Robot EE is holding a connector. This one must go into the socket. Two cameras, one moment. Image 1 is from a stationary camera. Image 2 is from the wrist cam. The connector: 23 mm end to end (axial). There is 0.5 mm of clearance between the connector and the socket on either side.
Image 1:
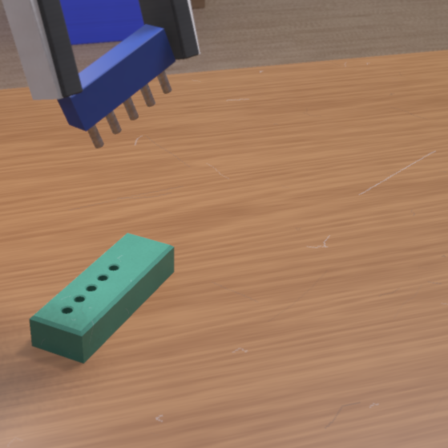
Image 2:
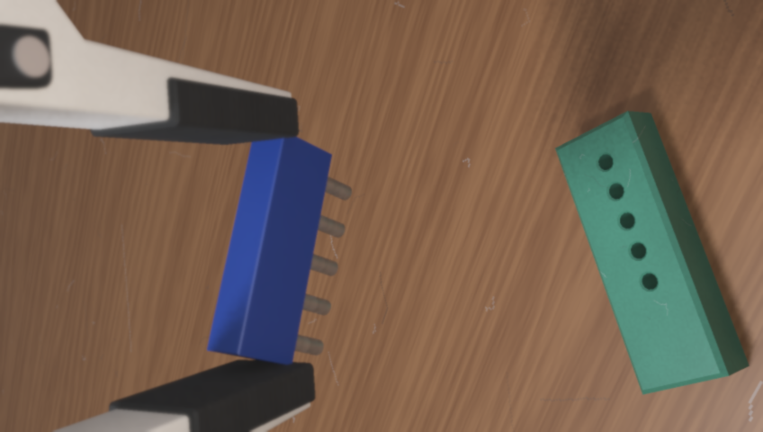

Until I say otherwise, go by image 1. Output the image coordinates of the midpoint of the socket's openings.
x=91, y=287
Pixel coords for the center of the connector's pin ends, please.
x=134, y=117
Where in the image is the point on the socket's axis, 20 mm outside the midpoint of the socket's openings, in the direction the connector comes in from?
x=88, y=243
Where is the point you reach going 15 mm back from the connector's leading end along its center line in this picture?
x=118, y=80
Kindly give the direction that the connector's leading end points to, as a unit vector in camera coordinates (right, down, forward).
[0.25, 0.75, 0.61]
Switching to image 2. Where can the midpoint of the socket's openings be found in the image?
x=626, y=220
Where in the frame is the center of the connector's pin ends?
x=332, y=268
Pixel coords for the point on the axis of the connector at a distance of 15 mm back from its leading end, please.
x=278, y=250
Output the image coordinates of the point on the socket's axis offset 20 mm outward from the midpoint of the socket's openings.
x=584, y=225
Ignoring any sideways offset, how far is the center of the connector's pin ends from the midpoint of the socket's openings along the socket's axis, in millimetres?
77.7 mm
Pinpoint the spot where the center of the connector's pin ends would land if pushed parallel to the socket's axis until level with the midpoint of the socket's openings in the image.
x=548, y=240
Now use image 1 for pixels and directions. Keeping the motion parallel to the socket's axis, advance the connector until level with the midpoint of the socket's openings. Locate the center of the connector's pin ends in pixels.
x=140, y=308
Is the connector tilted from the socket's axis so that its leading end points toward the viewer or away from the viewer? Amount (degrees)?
8° away
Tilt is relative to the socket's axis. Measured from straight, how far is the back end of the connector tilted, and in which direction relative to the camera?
8°, toward the camera
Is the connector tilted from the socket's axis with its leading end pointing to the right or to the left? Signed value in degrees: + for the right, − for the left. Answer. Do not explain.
18
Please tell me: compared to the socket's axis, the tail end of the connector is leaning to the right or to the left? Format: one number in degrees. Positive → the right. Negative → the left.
-18
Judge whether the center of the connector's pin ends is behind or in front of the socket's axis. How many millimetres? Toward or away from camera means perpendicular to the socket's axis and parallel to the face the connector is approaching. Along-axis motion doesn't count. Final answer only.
15.5 mm in front
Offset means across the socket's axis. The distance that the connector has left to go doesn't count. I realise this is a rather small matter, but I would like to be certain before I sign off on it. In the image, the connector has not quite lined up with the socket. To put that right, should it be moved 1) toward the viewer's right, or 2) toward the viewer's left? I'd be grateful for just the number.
2
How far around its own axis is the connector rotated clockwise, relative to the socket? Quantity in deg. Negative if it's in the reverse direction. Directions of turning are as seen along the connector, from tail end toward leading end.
19
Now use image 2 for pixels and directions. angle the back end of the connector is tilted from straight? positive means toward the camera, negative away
+7°
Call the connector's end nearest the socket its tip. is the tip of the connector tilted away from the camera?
yes
